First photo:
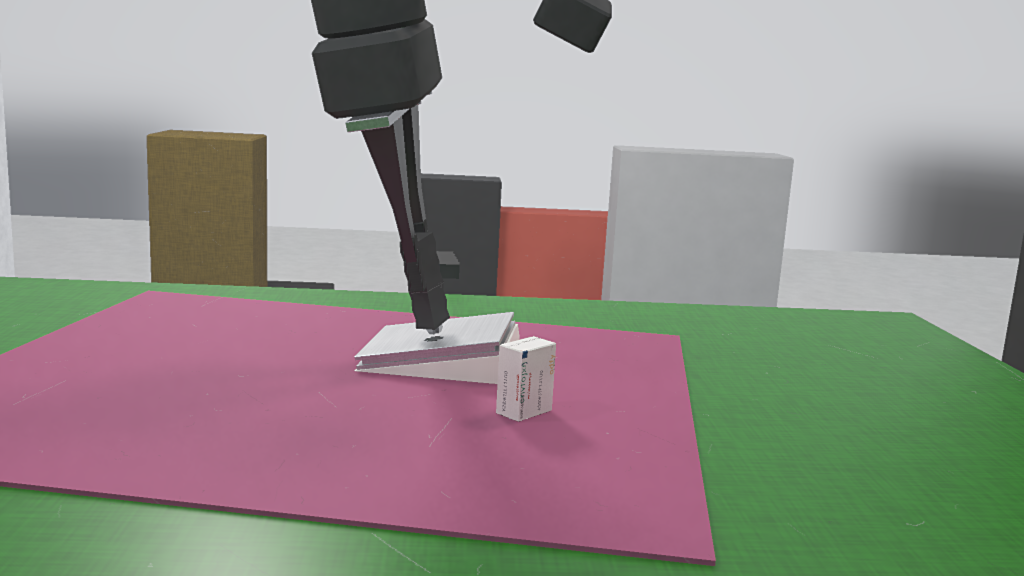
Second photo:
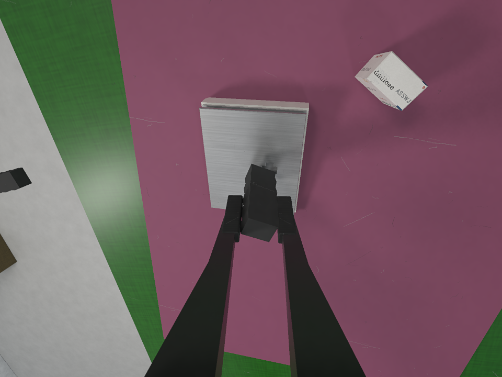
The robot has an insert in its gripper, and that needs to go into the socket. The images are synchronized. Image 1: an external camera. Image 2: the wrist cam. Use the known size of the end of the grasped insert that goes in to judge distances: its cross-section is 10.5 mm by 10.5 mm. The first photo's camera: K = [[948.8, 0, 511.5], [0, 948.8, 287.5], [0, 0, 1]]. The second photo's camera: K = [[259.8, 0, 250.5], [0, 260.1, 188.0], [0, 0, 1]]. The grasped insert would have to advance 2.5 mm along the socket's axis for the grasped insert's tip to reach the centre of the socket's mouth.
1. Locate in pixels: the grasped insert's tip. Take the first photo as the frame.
(435,332)
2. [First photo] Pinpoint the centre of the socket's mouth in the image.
(433,338)
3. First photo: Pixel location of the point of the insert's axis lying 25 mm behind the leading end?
(427,296)
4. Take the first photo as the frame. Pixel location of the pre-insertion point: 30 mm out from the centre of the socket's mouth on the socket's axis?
(426,292)
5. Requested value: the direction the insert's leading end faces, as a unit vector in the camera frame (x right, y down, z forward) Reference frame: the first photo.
[0.15, 0.93, 0.34]
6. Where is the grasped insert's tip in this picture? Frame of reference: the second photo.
(260,171)
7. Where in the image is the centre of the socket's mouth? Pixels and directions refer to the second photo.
(269,169)
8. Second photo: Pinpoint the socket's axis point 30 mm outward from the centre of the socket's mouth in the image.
(263,192)
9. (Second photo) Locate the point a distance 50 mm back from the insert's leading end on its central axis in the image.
(259,214)
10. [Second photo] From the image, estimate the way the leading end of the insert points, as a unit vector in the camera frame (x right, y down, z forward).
[0.04, -0.58, 0.81]
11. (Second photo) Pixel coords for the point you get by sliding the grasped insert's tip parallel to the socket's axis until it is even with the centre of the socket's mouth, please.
(260,169)
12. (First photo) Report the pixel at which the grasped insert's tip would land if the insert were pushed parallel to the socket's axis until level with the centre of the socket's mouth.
(435,335)
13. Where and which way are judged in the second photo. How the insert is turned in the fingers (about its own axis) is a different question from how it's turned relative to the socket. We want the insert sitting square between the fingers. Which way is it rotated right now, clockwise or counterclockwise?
Right now it's rotated clockwise, by 21°.
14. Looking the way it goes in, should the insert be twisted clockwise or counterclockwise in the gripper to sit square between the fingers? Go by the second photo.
It should be twisted counterclockwise in the gripper.
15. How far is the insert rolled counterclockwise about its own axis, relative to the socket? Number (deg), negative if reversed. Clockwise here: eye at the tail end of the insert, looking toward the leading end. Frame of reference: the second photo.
-21
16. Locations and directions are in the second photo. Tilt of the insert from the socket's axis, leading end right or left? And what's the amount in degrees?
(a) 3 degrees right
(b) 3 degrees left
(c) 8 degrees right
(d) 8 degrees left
d
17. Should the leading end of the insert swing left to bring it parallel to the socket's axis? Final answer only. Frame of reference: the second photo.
no
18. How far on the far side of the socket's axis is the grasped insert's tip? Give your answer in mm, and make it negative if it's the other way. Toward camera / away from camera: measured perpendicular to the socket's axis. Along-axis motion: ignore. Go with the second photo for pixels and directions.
1.6
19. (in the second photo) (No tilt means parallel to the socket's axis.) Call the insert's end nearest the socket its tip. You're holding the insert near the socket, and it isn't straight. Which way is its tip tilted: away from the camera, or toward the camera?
away
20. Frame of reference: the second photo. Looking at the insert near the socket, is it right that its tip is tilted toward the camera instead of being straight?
No
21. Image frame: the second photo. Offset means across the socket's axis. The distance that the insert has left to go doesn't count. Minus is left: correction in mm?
6.5 mm
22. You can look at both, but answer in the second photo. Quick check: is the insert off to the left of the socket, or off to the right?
It's off to the left.
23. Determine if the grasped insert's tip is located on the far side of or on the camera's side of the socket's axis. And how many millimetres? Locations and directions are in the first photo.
far side, 6.6 mm
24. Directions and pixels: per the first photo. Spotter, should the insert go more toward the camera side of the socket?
Yes
